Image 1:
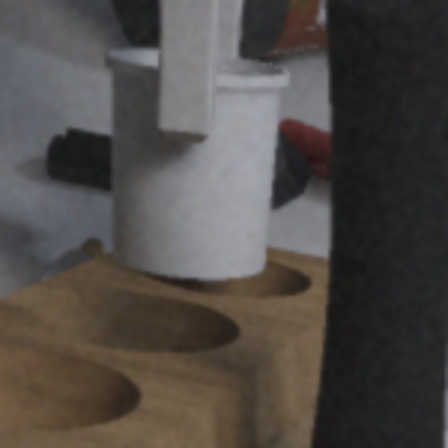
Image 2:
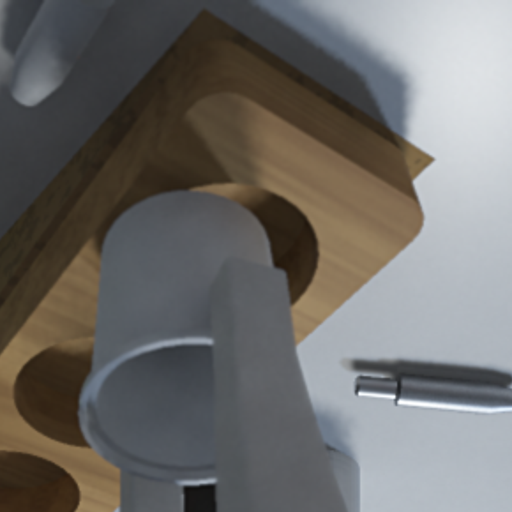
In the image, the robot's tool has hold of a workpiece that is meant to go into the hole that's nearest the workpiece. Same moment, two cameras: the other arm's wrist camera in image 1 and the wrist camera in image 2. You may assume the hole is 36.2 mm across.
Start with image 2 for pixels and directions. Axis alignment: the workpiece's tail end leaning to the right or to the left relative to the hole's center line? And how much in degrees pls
2 degrees left
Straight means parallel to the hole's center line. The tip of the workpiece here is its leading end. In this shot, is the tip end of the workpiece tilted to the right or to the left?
It's tilted to the right.
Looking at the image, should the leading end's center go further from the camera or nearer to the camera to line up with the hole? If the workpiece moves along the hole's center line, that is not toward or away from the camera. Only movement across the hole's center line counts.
Further
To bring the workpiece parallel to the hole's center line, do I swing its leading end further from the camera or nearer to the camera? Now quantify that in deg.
1 degree nearer
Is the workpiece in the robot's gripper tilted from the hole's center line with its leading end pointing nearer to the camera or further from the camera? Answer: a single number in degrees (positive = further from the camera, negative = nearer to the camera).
1
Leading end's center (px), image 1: (189, 259)
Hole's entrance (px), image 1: (223, 272)
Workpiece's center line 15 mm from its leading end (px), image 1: (192, 182)
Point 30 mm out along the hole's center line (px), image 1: (237, 117)
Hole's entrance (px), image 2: (219, 265)
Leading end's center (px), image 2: (185, 260)
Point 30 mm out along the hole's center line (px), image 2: (234, 388)
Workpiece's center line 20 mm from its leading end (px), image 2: (188, 339)
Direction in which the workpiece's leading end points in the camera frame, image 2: [0.01, -0.77, 0.64]
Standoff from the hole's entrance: 2 mm
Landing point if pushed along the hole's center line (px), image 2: (185, 254)
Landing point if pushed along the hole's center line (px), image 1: (188, 266)
